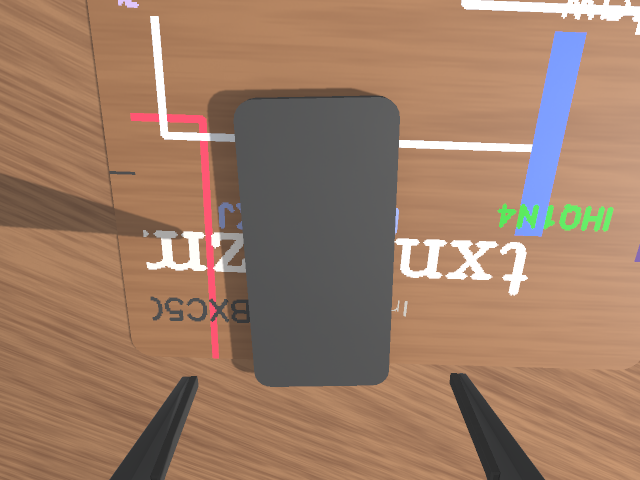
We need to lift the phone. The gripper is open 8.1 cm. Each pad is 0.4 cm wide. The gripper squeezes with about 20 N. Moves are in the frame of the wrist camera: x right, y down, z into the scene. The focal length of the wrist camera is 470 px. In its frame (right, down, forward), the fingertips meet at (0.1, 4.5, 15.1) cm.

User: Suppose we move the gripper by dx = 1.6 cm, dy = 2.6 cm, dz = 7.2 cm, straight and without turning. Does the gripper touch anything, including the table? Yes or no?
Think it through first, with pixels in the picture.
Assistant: Path of the gripper's tip: (323, 379) to (357, 388)
Height above the table: 7.3 cm to 1.5 cm
Nothing is in the way.
Answer: No

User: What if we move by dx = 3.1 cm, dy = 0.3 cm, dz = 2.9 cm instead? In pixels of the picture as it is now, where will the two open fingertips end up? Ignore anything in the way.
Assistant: (297, 364) and (508, 362)

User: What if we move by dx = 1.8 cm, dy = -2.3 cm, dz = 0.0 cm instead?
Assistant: (254, 310) and (505, 307)
